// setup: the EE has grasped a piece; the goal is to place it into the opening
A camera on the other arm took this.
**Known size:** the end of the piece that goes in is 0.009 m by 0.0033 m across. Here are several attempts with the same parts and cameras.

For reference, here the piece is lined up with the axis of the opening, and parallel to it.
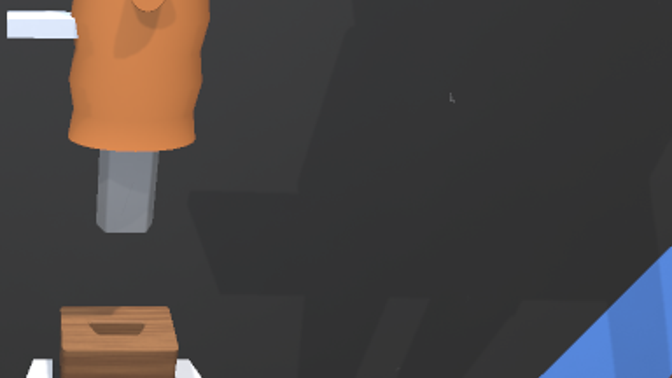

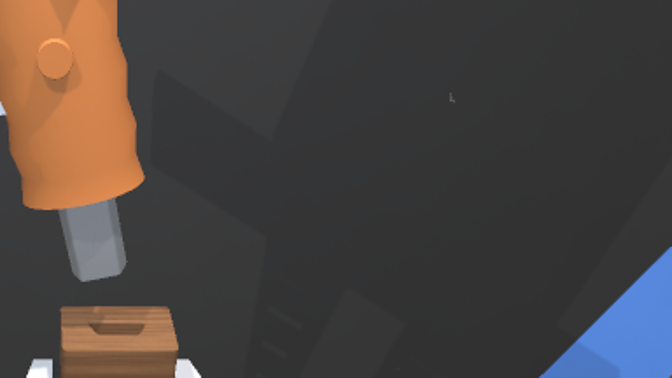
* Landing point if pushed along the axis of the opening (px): (97, 332)
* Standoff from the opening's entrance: 11.7 mm

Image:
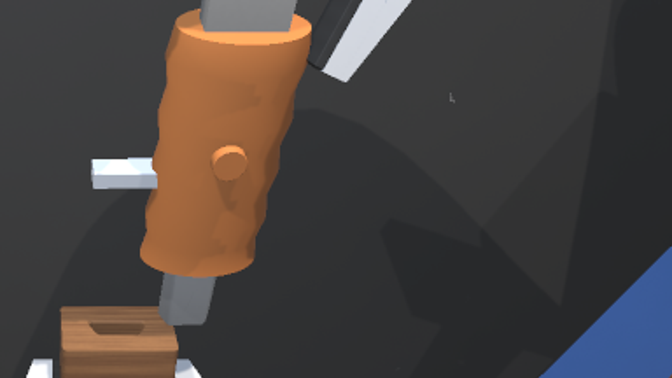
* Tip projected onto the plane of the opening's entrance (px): (183, 320)
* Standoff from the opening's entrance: 0.5 mm
